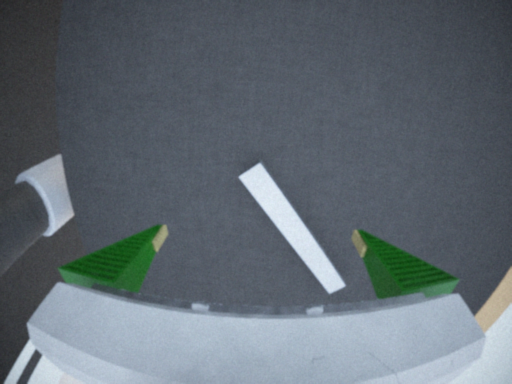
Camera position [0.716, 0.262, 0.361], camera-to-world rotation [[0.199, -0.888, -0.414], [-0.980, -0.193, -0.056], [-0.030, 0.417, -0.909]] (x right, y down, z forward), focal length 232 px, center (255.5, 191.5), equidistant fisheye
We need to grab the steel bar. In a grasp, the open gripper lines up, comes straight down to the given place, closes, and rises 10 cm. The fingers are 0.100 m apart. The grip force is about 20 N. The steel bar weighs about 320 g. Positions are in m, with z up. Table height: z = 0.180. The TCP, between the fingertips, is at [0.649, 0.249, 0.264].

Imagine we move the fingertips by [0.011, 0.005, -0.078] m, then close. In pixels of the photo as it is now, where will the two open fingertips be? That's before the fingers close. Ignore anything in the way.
[197, 163] and [319, 166]

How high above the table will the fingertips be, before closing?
0.005 m

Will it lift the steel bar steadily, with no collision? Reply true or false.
false
